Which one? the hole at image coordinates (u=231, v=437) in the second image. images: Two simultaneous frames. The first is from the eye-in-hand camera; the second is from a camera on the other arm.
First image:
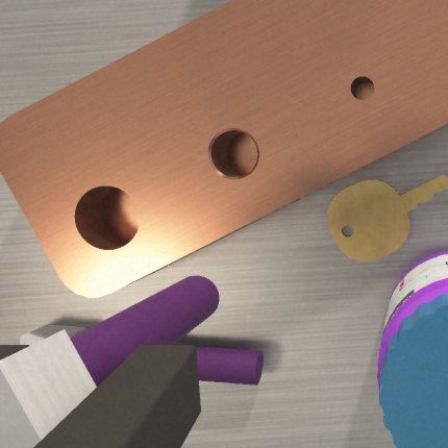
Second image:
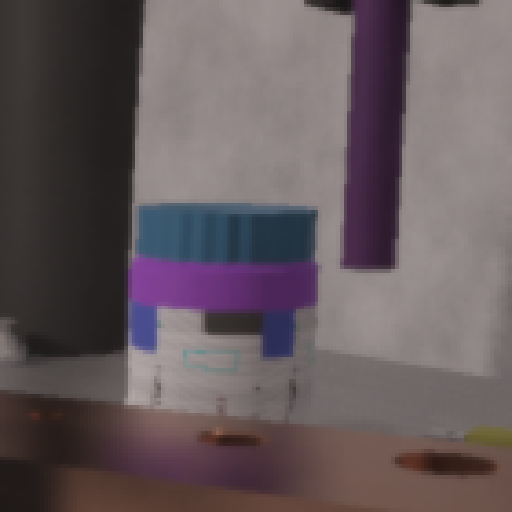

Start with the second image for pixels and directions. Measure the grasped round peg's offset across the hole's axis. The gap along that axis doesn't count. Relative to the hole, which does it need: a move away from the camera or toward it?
toward

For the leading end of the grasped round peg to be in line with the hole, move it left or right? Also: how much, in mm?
25.8 mm left

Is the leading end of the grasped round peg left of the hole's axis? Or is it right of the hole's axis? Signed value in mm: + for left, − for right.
-25.8

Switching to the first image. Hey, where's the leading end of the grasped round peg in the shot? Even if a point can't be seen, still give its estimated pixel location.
(196, 297)

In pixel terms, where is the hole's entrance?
(233, 153)

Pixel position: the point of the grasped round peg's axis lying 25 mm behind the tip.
(154, 324)

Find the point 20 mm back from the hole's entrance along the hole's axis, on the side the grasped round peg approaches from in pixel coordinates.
(211, 154)

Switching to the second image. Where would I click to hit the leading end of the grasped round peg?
(368, 267)

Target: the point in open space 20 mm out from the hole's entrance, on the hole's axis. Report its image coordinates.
(235, 338)

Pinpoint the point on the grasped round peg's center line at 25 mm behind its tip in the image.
(374, 144)

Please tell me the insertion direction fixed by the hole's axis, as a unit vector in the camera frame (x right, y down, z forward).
[-0.01, 0.97, 0.25]

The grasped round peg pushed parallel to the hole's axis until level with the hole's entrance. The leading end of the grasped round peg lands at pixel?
(357, 419)

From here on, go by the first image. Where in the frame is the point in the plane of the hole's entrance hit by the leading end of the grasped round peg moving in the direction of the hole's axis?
(234, 272)
